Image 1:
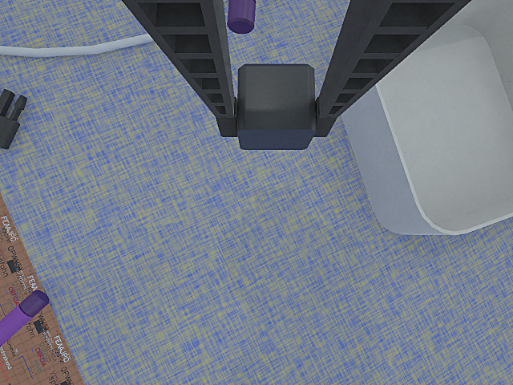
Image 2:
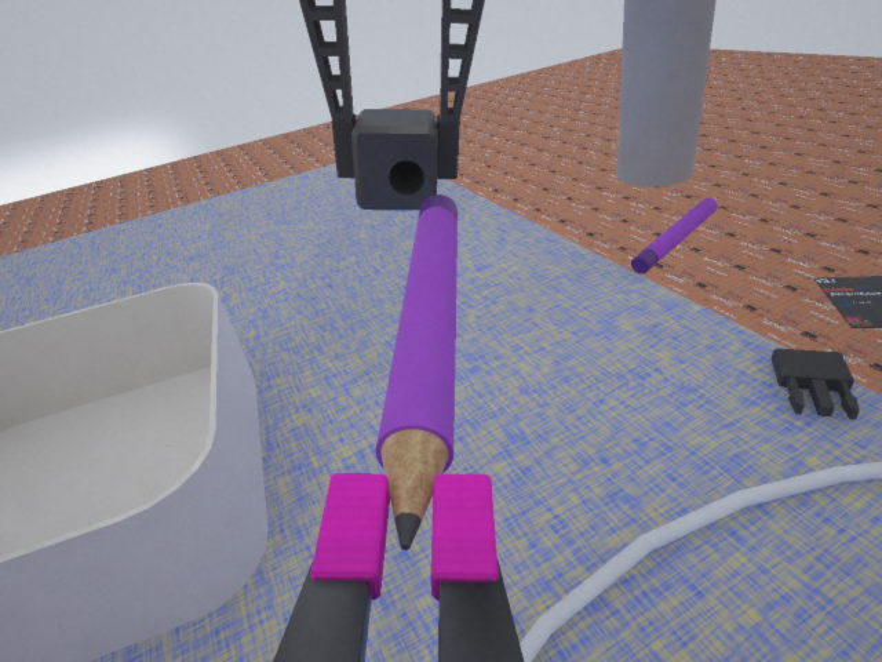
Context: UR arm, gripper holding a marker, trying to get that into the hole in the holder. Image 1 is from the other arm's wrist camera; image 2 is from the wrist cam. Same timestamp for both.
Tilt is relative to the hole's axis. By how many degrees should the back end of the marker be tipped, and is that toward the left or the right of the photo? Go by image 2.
4°, toward the right.
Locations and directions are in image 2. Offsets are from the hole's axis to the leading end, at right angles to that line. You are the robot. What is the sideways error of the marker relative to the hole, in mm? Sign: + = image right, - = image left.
+11.8 mm
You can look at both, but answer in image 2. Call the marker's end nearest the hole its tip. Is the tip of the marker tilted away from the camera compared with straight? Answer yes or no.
yes
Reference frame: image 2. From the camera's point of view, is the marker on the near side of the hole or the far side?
The far side.
